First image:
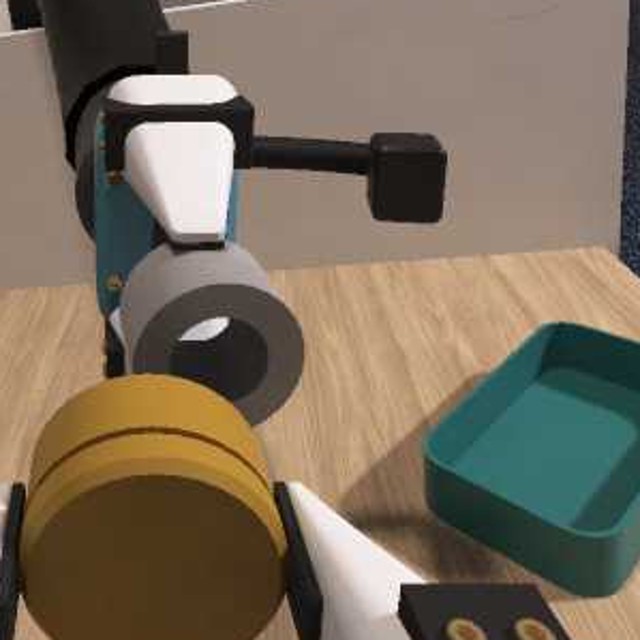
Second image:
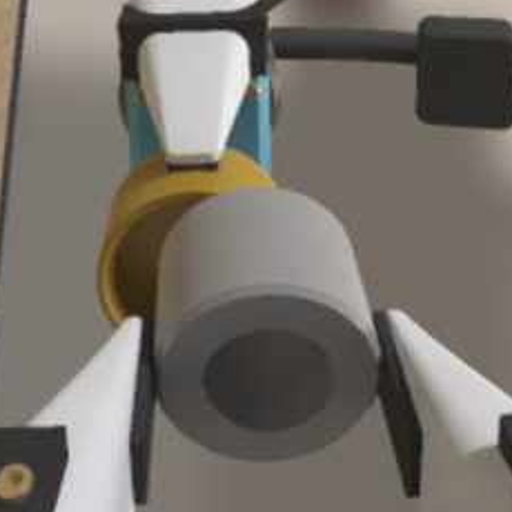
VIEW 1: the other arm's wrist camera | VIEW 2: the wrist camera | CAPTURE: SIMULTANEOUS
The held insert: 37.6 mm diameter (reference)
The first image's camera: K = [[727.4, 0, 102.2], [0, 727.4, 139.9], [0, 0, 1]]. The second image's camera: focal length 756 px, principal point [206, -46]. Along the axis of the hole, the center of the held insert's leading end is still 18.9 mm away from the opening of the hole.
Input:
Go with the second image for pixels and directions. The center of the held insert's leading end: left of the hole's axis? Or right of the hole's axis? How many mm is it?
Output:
right, 13 mm

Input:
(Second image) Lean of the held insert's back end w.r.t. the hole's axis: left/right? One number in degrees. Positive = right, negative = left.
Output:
1

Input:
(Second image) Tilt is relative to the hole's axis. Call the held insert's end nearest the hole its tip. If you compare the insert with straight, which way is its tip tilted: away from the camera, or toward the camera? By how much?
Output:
Toward the camera, 6 degrees

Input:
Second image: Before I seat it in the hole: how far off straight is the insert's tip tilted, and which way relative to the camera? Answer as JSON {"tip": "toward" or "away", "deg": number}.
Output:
{"tip": "toward", "deg": 6}

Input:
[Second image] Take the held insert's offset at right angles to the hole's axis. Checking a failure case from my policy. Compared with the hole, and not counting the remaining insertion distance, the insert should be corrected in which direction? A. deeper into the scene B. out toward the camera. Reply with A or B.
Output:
A

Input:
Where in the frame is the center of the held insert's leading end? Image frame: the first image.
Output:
[219, 362]

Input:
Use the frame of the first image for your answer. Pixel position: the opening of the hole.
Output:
[146, 475]

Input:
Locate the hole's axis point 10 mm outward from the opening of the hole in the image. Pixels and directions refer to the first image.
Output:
[143, 440]

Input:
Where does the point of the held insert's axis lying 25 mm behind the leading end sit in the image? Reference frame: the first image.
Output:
[194, 304]

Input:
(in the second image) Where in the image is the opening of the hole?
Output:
[196, 281]

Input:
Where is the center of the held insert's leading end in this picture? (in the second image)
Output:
[256, 268]

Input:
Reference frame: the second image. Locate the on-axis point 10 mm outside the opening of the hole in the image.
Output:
[195, 312]

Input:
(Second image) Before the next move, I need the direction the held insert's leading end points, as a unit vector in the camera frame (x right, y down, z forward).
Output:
[-0.02, -0.32, 0.95]

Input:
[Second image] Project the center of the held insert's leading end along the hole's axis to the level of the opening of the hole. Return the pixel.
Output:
[250, 213]

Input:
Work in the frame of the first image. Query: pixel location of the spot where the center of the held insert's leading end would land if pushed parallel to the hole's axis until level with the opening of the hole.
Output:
[234, 419]

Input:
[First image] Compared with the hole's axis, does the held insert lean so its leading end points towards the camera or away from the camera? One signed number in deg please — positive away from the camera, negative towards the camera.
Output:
2

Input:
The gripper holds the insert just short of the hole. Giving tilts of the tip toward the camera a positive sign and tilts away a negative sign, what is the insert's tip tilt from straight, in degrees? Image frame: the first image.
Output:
-2°
